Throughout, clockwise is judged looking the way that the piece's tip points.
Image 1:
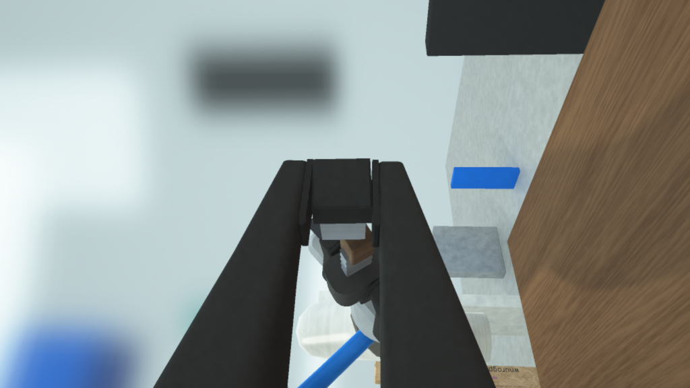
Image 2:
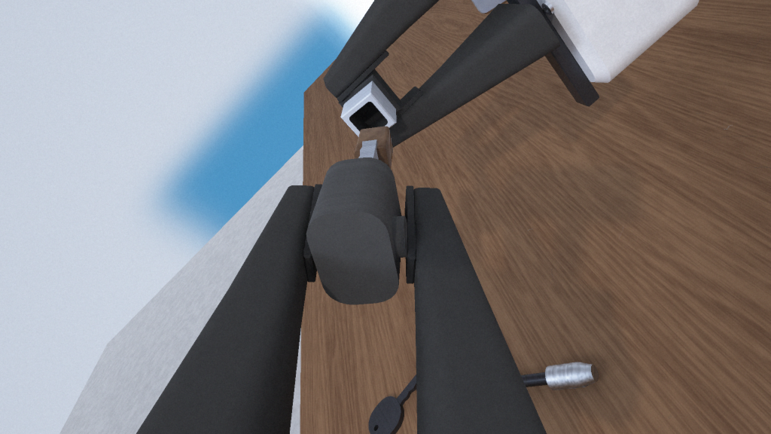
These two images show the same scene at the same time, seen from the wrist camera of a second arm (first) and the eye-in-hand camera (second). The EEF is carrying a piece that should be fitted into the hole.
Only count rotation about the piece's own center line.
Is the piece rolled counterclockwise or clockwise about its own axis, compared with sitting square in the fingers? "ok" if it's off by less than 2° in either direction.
counterclockwise
